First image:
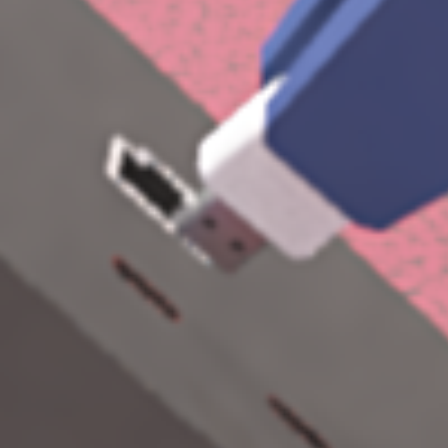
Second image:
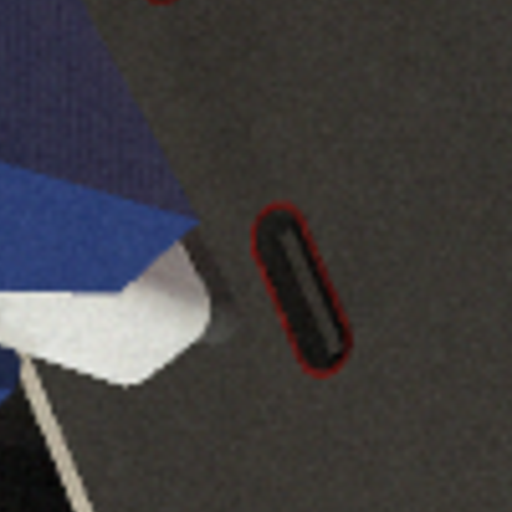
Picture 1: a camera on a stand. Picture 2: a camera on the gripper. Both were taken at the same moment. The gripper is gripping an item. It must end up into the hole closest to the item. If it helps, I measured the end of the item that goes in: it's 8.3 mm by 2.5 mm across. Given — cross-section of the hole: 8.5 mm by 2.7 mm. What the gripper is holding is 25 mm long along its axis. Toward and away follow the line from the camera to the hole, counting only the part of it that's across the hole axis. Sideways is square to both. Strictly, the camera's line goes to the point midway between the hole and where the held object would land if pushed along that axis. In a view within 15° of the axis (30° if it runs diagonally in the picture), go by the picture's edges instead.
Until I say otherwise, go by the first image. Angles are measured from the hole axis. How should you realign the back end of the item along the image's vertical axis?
Tilt it up

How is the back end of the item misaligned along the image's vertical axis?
Tilted down

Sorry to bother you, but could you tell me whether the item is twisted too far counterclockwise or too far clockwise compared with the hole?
Counterclockwise

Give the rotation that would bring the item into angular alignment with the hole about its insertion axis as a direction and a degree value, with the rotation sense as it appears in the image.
clockwise 6 deg

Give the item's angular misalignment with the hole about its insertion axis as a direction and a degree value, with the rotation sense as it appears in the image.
anticlockwise 6 deg

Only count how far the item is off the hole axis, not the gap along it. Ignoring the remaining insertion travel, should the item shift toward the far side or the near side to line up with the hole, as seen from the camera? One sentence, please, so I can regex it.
It should shift toward the near side.

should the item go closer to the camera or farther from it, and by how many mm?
closer to the camera, 1.3 mm

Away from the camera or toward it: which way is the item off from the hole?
away

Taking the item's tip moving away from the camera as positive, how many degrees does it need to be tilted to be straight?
-7°

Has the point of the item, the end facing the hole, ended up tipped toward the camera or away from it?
Away from it
